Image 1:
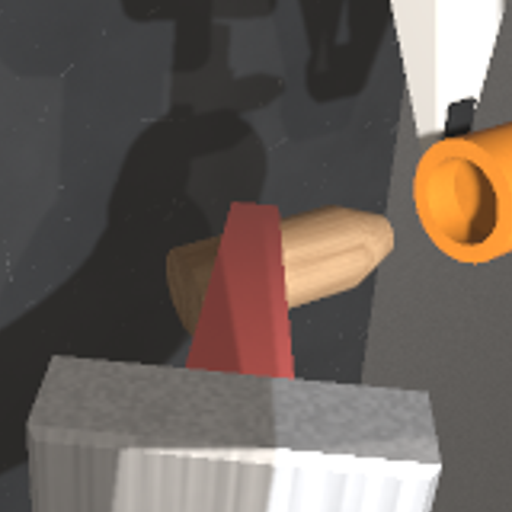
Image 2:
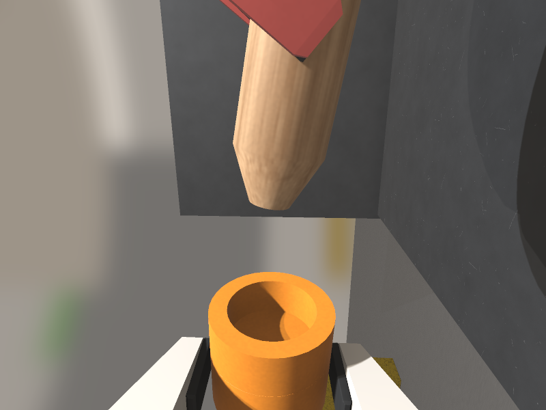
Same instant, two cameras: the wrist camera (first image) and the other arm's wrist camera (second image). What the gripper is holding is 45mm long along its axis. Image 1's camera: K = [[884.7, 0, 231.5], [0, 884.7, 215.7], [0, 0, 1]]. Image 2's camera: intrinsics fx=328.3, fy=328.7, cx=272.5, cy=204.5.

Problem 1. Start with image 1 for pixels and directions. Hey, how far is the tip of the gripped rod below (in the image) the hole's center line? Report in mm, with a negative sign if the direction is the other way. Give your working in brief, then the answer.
Tip at (382, 233), hole at (461, 201)
Gap along the axis ≈ 25.6 mm
Pushed straight in, it lands at (465, 204)
Its miss has a component of 4.4 px down in the image
Scale that way ≈ 4.47 px/mm
Offset = 4.4 / 4.47 = 1.0 mm
Final answer: 1.0

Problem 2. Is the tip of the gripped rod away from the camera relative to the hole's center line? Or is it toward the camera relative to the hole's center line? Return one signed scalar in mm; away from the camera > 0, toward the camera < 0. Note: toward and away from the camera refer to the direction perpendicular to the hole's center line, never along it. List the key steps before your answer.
Image 1: tip at (382, 233), hole at (461, 201)
Image 2: tip at (269, 202), hole at (272, 307)
Let g be the gap along the axis, d the offset away from image 1's camera, and s the offset downward in image 1
s ≈ 1.0 mm
In image 1 it looks 17.2 mm out along the axis: 0.69 g + 0.72 d = 17.2
In image 2 it looks -1.2 mm across the axis (right is positive): 0.77 d - 0.64 s = -1.2
Solving: g = 25.7 mm, d = -0.7 mm
Final answer: -0.7

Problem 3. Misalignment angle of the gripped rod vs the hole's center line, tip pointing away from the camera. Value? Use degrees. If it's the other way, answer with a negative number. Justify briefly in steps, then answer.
If it were straight, the gripped rod would be seen about 49° from end-on
It's seen about 59° from end-on
Its back end leans 59 - 49 = 10° away from the camera, so its tip points toward the camera
Final answer: -10
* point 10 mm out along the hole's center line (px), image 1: (430, 212)
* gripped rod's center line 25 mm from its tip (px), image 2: (293, 69)
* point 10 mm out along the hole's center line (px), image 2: (273, 270)
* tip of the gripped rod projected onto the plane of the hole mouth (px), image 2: (266, 306)
